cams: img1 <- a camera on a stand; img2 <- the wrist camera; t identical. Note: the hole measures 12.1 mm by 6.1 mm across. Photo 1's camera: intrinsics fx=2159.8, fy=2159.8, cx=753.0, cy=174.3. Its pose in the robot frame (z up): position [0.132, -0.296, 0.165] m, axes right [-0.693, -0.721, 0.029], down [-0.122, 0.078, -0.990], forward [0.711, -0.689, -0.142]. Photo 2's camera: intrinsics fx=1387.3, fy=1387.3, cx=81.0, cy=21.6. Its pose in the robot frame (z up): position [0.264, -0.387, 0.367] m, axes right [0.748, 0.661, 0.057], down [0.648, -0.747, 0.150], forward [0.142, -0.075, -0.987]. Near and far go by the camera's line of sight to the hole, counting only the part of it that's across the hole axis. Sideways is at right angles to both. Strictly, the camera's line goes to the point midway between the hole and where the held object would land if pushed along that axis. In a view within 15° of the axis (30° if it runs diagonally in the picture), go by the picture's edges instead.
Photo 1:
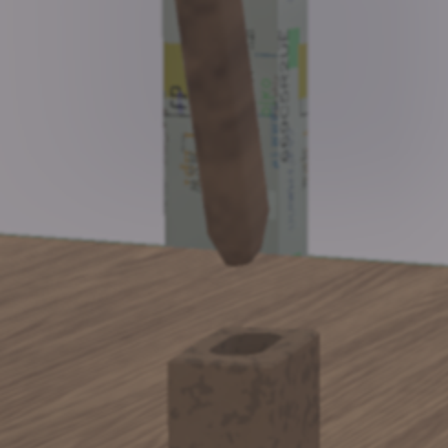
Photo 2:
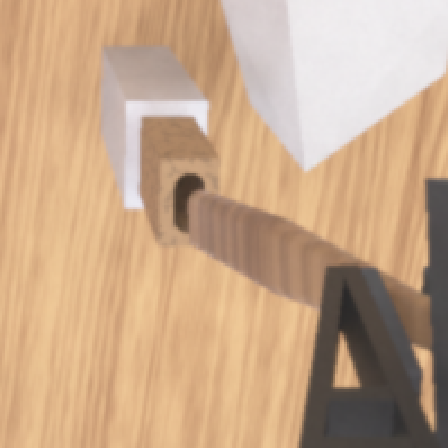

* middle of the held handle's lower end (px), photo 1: [243, 255]
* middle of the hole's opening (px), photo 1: [246, 343]
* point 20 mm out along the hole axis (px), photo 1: [245, 166]
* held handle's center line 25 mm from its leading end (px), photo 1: [214, 38]
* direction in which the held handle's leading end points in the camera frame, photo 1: [0.05, 0.94, 0.33]
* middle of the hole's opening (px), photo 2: [189, 203]
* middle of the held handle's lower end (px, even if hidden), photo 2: [197, 218]
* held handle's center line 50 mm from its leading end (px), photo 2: [264, 248]
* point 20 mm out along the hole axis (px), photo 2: [204, 234]
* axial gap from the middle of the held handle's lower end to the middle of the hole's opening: 10.0 mm
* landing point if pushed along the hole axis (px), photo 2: [190, 202]
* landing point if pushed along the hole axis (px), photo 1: [243, 343]
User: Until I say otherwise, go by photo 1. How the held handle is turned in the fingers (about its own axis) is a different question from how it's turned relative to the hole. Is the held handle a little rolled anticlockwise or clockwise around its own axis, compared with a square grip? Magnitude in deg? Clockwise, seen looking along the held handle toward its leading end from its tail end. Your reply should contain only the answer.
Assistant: anticlockwise, 1°
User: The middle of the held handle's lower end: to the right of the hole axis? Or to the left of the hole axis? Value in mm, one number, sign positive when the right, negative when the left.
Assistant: -0.3
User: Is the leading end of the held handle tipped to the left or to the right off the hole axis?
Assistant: right
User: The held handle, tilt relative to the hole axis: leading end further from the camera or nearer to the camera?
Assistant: further
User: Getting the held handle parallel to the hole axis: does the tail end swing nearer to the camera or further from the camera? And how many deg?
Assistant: further, 10°
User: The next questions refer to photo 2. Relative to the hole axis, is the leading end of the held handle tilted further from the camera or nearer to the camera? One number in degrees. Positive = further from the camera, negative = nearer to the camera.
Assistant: 9
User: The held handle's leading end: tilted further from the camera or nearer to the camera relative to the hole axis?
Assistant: further
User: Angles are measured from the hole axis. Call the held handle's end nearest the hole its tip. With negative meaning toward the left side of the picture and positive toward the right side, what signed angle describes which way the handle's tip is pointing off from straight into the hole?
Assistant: -8°
